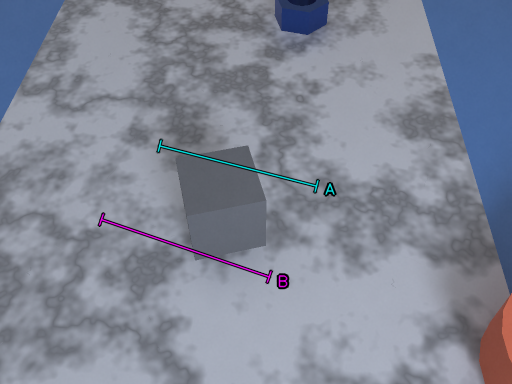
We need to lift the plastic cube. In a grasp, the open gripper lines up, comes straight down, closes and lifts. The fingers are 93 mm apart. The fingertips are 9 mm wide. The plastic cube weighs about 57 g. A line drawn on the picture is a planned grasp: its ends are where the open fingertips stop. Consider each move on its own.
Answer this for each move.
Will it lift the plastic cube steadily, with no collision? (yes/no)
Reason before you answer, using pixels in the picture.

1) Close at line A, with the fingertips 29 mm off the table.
Open fingertips: (159, 145) and (316, 186)
Way in: clear.
The fingers overlap it by 11 mm from their tips.
They meet a corner or a slope.
That's too steep for friction to hold.
Answer: no

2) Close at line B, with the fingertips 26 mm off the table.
Open fingertips: (101, 219) and (269, 276)
Way in: clear.
Between the pads: nothing. They close 4 mm to the side of it.
Answer: no
